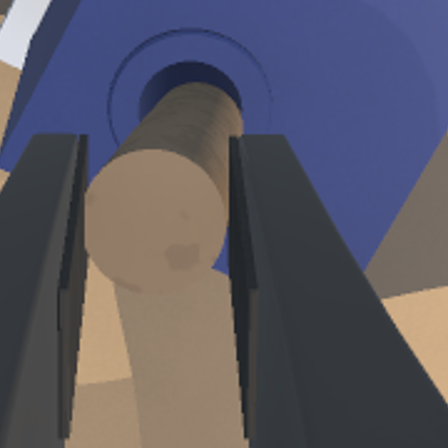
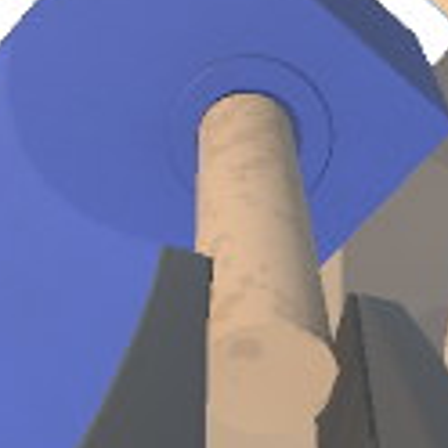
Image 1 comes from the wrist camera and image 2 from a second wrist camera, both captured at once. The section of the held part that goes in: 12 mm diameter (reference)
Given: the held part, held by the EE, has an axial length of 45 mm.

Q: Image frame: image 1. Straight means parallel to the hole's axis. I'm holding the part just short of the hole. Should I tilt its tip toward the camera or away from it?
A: Toward the camera.

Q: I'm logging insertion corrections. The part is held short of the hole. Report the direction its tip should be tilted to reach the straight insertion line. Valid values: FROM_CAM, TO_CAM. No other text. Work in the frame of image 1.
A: TO_CAM

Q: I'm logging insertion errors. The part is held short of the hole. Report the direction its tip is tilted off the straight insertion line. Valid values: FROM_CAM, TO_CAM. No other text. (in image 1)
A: FROM_CAM

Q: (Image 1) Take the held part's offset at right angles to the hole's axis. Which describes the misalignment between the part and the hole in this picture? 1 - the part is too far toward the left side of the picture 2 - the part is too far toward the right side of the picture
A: 2

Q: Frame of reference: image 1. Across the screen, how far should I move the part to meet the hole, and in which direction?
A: 0.7 mm to the left

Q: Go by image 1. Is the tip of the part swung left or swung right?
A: It's swung right.

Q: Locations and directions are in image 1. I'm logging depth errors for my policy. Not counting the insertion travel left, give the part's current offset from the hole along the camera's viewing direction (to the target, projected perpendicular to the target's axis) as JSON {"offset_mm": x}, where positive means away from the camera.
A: {"offset_mm": 1.2}

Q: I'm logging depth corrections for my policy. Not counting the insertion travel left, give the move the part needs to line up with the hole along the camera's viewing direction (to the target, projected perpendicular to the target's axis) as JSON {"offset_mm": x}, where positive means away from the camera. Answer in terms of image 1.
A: {"offset_mm": -1.2}
